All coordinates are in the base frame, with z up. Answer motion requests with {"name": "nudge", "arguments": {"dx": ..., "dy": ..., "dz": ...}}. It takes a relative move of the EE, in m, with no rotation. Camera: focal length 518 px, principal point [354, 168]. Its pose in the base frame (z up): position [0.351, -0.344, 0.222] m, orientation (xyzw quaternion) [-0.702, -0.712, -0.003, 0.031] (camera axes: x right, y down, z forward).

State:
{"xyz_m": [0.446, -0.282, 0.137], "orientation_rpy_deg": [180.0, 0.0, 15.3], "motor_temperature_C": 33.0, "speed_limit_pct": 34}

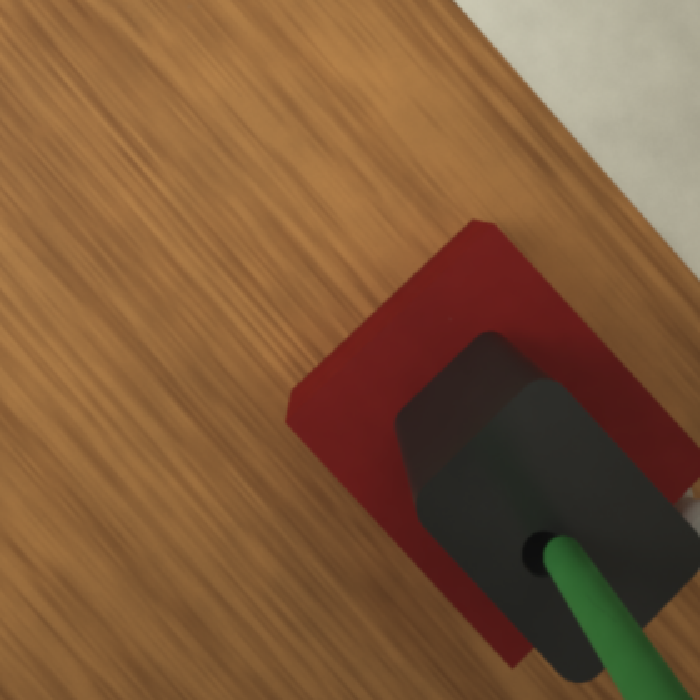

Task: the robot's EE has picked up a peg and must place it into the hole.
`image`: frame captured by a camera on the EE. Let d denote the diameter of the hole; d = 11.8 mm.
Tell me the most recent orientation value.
[180.0, 0.0, 15.3]
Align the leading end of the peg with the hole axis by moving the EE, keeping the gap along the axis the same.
{"name": "nudge", "arguments": {"dx": 0.001, "dy": -0.004, "dz": 0.000}}
